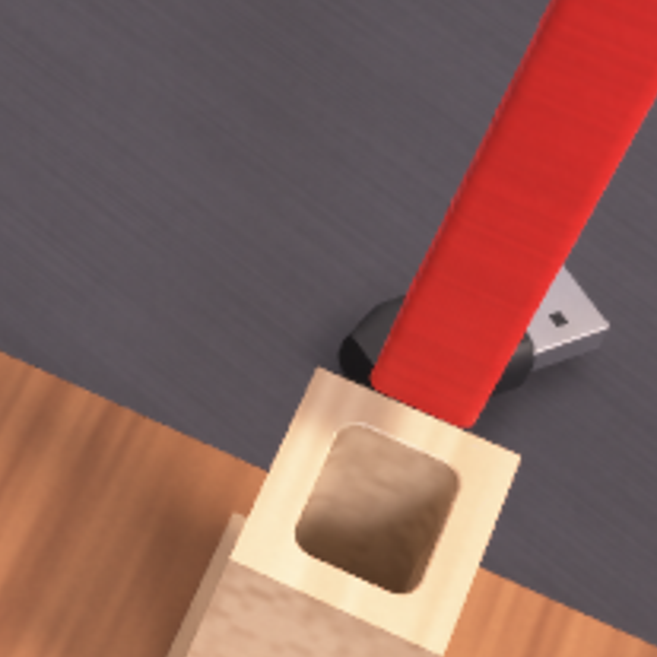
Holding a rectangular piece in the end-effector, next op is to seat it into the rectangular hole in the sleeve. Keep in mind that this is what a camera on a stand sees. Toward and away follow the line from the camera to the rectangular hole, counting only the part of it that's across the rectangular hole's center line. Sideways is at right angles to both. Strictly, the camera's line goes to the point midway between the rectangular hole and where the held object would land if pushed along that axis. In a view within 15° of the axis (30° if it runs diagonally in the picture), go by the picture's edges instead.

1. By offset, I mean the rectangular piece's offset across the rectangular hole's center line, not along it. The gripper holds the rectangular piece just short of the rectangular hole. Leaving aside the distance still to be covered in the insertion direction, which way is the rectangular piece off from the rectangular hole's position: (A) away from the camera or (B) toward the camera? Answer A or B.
A
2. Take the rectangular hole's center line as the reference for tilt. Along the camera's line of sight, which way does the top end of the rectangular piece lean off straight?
Toward the camera
